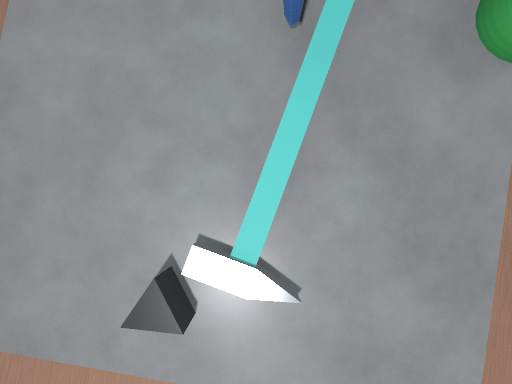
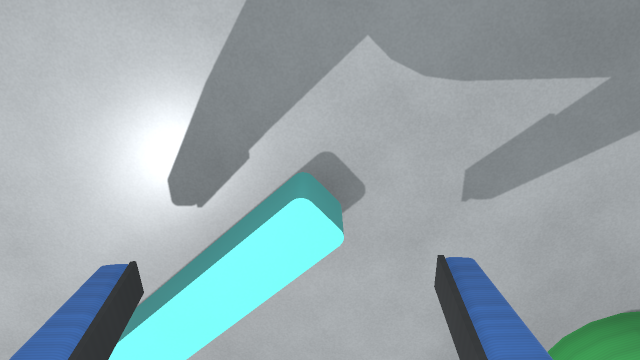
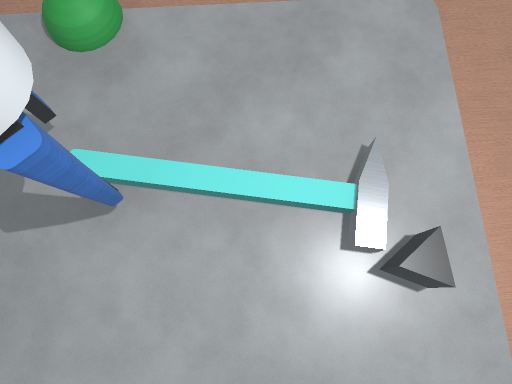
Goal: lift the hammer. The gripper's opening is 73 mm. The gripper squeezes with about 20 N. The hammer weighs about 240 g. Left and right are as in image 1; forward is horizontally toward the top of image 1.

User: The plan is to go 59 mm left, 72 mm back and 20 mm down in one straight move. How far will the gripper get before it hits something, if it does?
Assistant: About 50 mm
